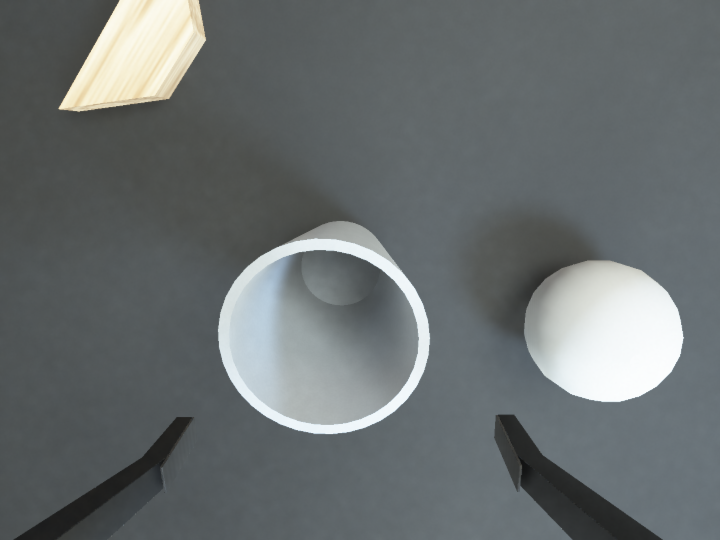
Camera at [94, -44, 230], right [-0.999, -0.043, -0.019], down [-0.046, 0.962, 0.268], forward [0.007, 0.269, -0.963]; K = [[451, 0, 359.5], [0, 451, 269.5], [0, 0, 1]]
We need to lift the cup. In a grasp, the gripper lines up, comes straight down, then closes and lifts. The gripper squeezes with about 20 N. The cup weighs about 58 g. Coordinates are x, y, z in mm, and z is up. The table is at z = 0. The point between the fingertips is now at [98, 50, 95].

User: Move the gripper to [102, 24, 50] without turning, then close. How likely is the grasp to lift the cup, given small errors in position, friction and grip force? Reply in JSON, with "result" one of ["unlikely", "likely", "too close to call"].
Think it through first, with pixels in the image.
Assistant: Open fingertips: [221, 311] and [463, 308]
Their height above the table: 50 mm
Way in: clear.
The fingers overlap it by 45 mm from their tips.
Width at the pads: 62 mm
Once gripped, the pads press on it about 5° from head-on.
Weight: about 58 g
Center of mass: [334, 293], 6 mm horizontally from the middle of where it's gripped
The pads can hold that.
Answer: {"result": "likely"}

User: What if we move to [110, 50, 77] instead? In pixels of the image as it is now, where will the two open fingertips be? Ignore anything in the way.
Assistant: [184, 398] and [451, 396]

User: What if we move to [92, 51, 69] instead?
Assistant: [235, 392] and [492, 390]

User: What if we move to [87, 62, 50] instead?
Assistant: [259, 392] and [490, 390]

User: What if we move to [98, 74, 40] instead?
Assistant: [241, 402] and [457, 400]
